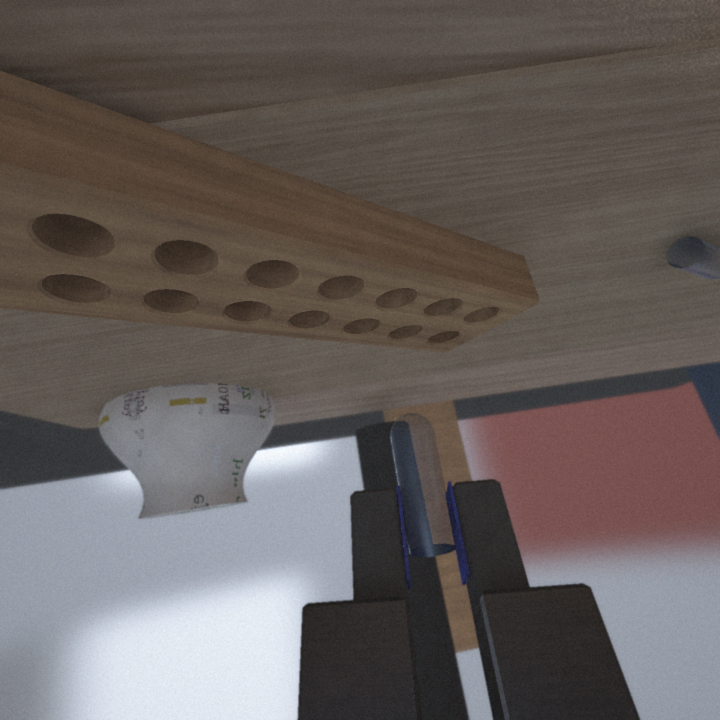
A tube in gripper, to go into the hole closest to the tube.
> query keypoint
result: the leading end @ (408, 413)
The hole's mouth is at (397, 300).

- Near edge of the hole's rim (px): (395, 290)
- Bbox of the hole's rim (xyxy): [376, 289, 417, 310]
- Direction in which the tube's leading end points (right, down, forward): [-0.15, -0.96, 0.24]
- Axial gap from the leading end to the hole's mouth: 38.1 mm
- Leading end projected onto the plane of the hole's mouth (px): (386, 303)
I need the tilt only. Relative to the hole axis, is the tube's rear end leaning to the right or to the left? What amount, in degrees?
Left, 2°
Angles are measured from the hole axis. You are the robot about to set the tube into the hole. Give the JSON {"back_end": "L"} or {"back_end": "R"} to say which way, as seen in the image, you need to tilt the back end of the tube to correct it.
{"back_end": "R"}
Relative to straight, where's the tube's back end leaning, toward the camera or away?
It's leaning away from the camera.
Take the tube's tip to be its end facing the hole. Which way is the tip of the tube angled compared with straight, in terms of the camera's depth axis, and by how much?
Toward the camera, 5°
